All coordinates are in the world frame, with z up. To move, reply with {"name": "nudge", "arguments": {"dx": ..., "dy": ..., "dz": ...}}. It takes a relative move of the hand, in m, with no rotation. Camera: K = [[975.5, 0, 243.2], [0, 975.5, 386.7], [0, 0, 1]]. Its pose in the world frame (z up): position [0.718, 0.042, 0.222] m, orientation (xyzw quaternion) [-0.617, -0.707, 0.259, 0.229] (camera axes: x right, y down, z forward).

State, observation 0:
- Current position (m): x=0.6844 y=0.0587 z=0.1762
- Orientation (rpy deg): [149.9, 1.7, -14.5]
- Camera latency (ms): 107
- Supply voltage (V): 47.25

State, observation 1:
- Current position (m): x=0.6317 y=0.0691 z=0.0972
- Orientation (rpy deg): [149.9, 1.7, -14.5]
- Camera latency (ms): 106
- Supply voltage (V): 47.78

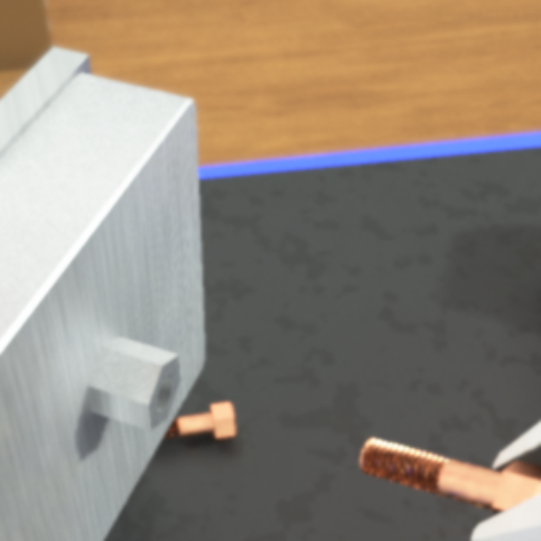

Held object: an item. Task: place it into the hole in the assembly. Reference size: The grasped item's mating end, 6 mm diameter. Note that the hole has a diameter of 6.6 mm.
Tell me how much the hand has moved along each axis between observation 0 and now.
x=-0.0527 y=0.0104 z=-0.0790

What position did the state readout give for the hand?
x=0.6317 y=0.0691 z=0.0972
